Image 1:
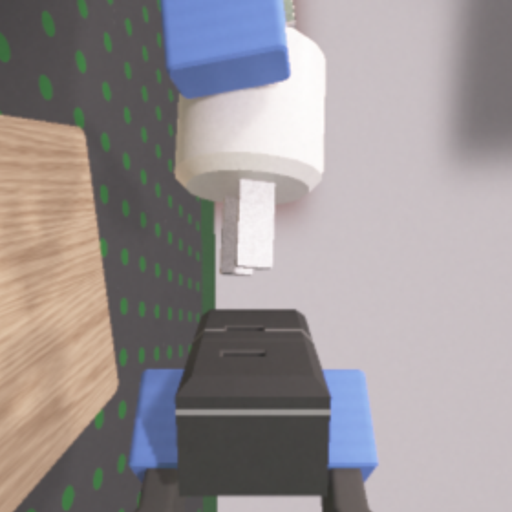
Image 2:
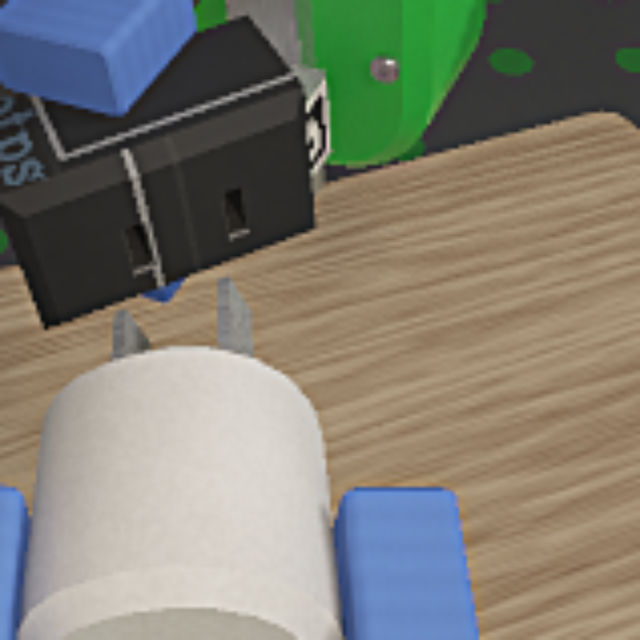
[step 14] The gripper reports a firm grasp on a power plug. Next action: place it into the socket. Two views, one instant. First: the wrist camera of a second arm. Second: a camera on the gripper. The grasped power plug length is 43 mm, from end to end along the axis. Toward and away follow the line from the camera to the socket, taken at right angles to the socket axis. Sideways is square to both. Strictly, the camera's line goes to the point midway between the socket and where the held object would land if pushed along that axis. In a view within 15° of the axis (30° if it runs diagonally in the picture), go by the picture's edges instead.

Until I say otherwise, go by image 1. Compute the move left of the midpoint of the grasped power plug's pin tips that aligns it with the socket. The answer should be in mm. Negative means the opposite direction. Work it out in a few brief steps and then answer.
Tip at x=244, y=272, socket at x=243, y=339
Gap along the axis ≈ 11.5 mm
Pushed straight in, it lands at x=244, y=330
Its miss has a component of 0.4 px right
Scale that way ≈ 5.3 px/mm
Offset = 0.4 / 5.3 = 0.1 mm
=> 0.1
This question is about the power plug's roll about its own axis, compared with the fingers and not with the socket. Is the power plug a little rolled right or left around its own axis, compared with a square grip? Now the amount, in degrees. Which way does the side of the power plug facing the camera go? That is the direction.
right, 25°
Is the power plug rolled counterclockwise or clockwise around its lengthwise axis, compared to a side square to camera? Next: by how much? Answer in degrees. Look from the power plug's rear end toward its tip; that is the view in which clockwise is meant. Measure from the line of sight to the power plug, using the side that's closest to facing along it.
counterclockwise, 15°
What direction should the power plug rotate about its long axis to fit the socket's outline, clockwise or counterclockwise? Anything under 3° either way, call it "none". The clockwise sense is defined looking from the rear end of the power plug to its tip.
clockwise
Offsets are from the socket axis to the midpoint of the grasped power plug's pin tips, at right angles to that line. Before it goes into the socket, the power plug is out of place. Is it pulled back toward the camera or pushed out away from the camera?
Pushed out
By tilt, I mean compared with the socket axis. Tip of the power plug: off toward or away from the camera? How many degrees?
Toward, 20°
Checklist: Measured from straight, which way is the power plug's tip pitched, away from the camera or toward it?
The tip is pitched 20° toward the camera.
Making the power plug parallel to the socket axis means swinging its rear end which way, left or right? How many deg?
left, 3°
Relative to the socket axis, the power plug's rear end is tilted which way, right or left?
right
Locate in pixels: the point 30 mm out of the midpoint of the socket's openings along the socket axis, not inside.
x=243, y=172
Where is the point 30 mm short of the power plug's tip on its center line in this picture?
x=250, y=119
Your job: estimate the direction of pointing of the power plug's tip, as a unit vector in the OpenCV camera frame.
[-0.04, 0.99, -0.11]
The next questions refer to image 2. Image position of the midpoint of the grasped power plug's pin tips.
x=182, y=309
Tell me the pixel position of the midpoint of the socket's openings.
x=188, y=231
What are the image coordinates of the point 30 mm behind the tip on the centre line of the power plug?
x=182, y=542
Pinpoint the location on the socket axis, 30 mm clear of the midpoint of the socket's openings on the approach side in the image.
x=289, y=413
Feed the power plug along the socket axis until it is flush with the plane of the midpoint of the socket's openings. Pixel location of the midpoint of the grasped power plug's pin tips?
x=149, y=245
